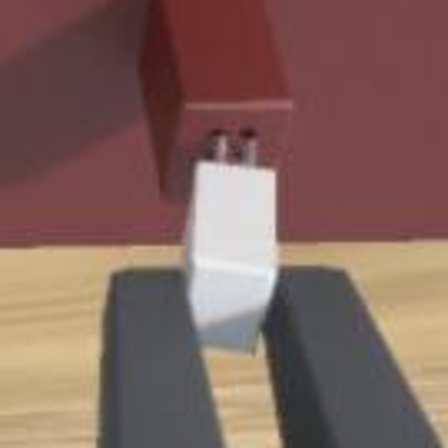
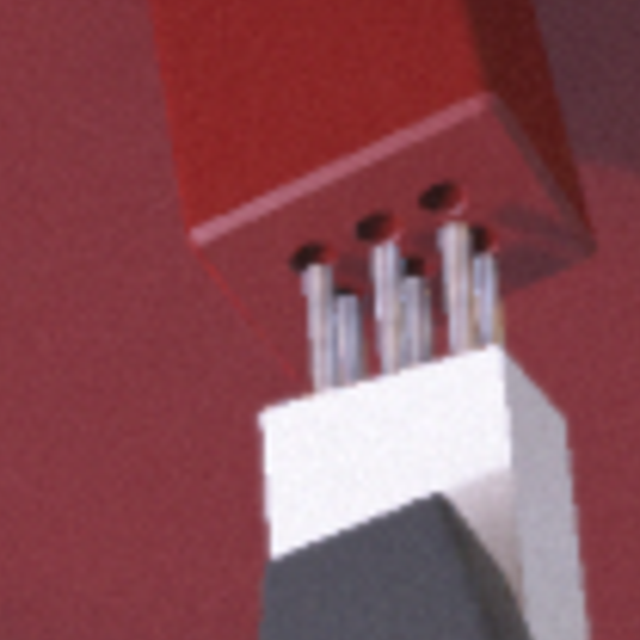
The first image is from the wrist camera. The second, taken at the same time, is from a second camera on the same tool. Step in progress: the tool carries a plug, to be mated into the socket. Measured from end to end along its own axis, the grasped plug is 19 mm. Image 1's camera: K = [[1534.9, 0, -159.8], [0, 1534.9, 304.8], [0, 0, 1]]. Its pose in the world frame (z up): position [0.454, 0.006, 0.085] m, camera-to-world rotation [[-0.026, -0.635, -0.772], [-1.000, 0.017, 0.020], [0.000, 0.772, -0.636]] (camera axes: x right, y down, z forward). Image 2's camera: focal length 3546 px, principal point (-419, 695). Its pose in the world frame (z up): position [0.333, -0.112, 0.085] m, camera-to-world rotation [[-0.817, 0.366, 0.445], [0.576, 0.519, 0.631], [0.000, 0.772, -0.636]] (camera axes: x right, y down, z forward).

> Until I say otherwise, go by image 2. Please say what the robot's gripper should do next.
Tilt the plug's tail end 5.7 degrees right and 14.0 degrees to the near side, pivoting on its tip. Then slide it straight in.

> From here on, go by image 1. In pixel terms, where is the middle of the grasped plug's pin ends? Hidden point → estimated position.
(229, 166)

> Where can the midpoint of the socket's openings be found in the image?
(226, 157)

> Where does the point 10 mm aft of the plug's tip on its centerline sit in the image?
(226, 238)

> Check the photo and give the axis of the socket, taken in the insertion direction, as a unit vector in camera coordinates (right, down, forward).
[0.00, -0.77, 0.64]

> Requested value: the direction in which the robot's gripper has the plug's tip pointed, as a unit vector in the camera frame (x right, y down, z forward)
[0.21, -0.64, 0.74]

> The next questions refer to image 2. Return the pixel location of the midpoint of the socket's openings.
(393, 252)

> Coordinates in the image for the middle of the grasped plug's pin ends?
(400, 267)

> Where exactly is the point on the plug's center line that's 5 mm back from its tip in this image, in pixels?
(411, 390)

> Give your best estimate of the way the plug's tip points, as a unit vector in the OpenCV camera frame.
[0.02, -0.91, 0.41]

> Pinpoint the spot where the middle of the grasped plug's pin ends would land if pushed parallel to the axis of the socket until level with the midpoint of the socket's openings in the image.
(396, 248)

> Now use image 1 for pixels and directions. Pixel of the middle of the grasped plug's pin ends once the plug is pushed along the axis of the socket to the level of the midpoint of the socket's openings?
(227, 158)

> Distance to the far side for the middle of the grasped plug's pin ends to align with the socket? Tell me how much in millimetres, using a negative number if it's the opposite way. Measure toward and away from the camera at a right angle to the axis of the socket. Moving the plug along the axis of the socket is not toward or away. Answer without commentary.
-0.2
